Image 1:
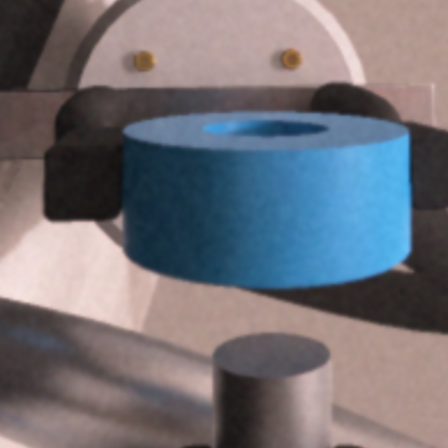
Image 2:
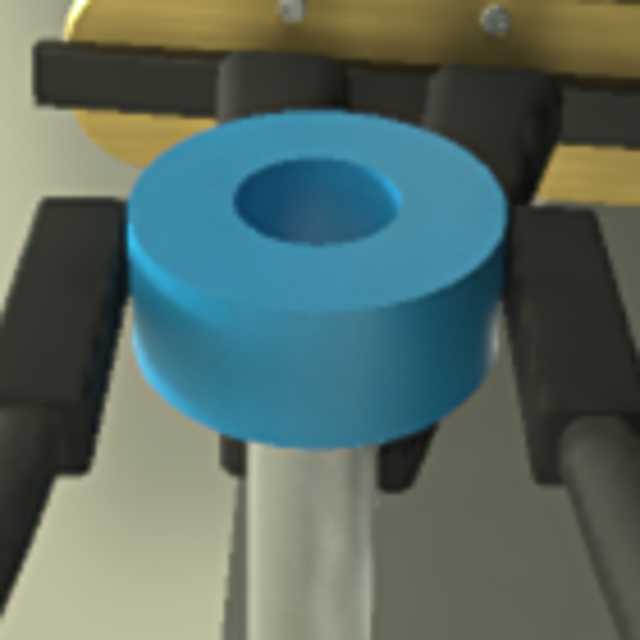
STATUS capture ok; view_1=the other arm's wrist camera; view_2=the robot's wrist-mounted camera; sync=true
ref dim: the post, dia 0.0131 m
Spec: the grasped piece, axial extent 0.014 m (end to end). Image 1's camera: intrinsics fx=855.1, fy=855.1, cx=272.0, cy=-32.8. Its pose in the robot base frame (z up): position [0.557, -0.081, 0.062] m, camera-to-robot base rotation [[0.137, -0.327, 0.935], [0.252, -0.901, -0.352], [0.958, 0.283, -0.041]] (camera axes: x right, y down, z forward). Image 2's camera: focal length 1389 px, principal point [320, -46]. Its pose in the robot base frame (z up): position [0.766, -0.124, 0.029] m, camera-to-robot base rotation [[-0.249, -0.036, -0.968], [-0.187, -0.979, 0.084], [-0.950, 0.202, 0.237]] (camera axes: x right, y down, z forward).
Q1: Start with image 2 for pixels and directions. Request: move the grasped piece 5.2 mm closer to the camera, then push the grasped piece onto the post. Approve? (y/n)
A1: No. That move goes the wrong way. Shift the grasped piece 5.2 mm farther from the camera. Then slide it straight on.
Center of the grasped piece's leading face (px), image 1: [266, 244]
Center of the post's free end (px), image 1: [271, 353]
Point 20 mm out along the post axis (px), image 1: [270, 171]
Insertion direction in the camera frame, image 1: [0.01, 1.00, -0.07]
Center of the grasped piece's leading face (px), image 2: [315, 326]
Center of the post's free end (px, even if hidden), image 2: [314, 383]
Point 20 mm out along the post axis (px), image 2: [318, 209]
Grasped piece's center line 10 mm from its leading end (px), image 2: [316, 234]
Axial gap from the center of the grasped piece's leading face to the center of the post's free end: 10.7 mm
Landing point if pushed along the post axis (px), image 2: [313, 419]
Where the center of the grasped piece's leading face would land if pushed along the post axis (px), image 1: [266, 336]
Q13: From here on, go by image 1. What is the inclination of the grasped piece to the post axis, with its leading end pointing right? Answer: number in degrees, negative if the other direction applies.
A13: -1
